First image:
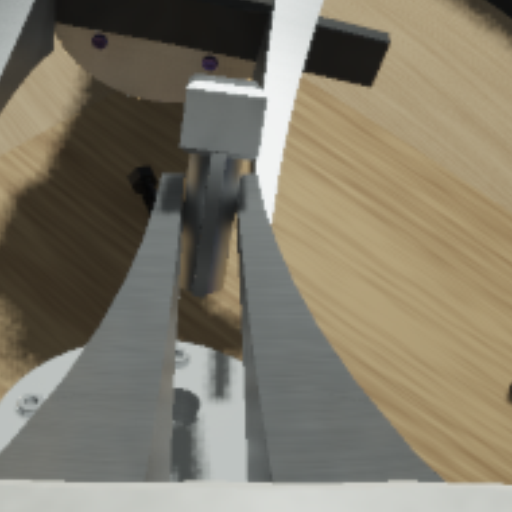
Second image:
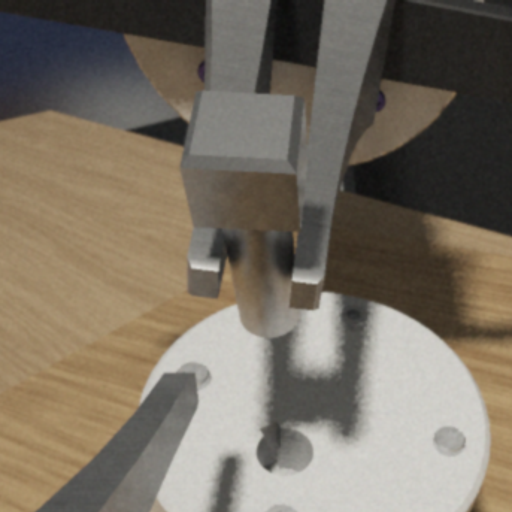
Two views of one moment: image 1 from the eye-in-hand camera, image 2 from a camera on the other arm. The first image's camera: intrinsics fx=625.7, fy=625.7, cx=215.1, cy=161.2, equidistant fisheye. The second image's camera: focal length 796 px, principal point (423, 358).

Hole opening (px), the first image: (176, 404)
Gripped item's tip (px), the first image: (199, 282)
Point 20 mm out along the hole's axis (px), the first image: (178, 325)
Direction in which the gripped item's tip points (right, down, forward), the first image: [-0.13, 0.96, 0.24]
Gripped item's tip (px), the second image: (269, 313)
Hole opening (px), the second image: (285, 451)
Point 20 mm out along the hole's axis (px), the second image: (289, 377)
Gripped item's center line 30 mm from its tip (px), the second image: (247, 154)
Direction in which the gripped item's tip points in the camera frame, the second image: [-0.08, 0.54, 0.84]
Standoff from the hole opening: 31 mm
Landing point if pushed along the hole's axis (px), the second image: (266, 439)
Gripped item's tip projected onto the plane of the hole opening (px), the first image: (193, 412)
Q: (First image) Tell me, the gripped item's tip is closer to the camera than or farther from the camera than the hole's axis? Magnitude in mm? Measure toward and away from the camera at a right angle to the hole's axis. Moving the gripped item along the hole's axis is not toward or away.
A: Closer, 2 mm
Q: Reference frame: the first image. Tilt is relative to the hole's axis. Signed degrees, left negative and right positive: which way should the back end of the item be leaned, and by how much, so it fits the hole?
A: -5°
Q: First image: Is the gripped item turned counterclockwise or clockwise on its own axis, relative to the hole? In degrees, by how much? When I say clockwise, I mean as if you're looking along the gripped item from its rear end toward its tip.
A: Clockwise, 33°
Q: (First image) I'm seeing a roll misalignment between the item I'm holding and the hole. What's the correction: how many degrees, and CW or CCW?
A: 33° CCW
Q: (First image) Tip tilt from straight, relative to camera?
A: 8° toward the camera.
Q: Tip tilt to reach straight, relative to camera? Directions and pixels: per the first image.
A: 8° away from the camera.
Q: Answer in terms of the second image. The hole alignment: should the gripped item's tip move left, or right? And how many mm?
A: Right, 3 mm
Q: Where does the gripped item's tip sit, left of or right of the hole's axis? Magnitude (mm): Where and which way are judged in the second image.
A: Left, 3 mm
